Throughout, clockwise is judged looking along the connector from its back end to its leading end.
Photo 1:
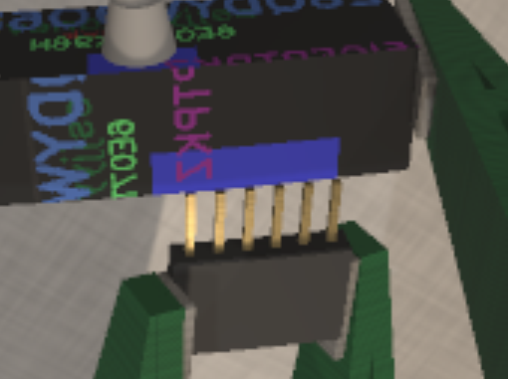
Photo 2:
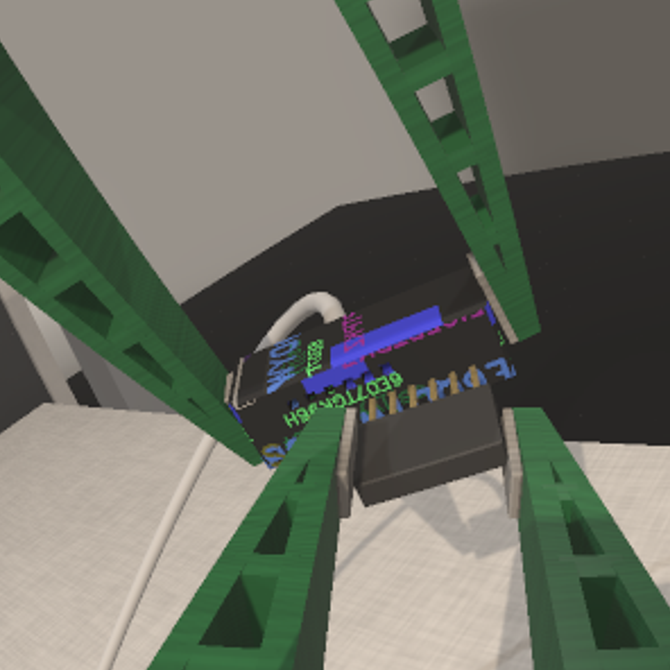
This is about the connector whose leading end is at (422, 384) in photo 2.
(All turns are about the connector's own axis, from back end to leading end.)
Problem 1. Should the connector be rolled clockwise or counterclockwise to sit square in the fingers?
Clockwise
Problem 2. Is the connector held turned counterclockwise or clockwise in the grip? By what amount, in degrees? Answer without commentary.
Counterclockwise, 19°
